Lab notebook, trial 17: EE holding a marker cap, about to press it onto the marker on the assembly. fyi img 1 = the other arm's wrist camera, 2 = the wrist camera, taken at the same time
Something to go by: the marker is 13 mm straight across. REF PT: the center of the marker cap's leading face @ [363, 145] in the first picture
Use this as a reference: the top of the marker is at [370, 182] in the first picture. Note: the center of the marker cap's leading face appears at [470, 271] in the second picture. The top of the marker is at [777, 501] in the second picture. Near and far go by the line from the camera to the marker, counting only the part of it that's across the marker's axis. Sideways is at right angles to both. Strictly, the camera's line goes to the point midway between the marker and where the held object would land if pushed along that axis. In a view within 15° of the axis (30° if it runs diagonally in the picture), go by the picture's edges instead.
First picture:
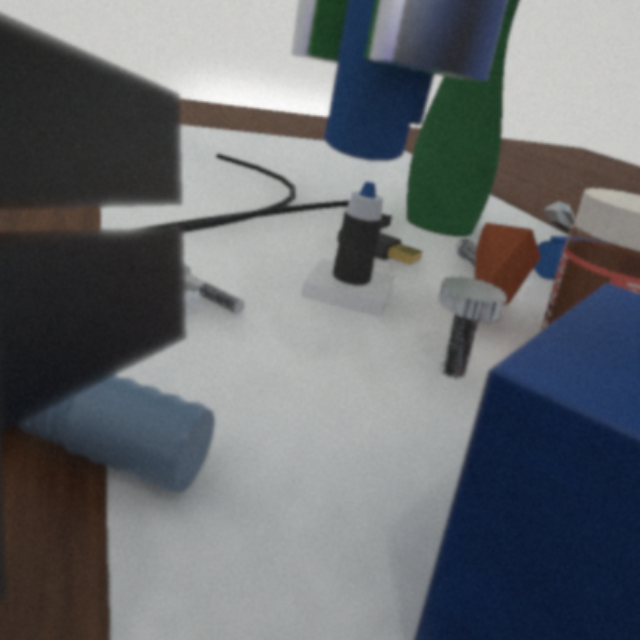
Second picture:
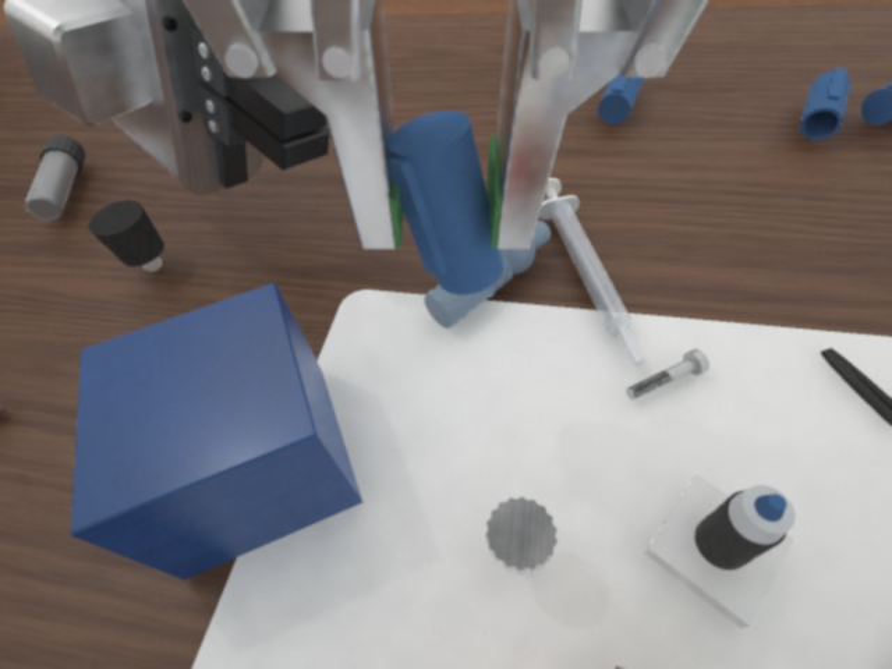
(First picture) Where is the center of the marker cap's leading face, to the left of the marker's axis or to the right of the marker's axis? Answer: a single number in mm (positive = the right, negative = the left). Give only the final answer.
-3.8
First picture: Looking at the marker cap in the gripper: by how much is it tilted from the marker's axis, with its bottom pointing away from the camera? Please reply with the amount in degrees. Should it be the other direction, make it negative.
11
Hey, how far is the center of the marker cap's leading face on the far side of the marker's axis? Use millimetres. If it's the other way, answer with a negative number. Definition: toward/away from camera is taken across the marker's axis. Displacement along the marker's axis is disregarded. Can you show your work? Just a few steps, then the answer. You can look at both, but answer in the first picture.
The first picture: bottom at [363, 145], marker at [370, 182]
The second picture: bottom at [470, 271], marker at [777, 501]
Let g be the gap along the axis, d the offset away from the first picture's camera, and s the offset to the right in the first picture
s ≈ -3.8 mm
In the first picture it looks 8.0 mm out along the axis: 0.98 g + 0.21 d = 8.0
In the second picture it looks -82.5 mm across the axis (down is positive): 0.91 d + 0.42 s = -82.5
Solving: g = 27.2 mm, d = -88.9 mm
=> -88.9
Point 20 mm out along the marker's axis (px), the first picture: [380, 129]
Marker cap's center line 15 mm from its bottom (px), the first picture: [377, 80]
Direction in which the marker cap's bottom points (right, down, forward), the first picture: [-0.15, 0.87, 0.47]
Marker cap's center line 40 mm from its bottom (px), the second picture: [428, 132]
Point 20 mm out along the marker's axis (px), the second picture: [821, 470]
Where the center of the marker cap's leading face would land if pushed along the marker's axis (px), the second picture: [474, 332]
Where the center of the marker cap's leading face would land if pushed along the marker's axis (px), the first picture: [342, 257]
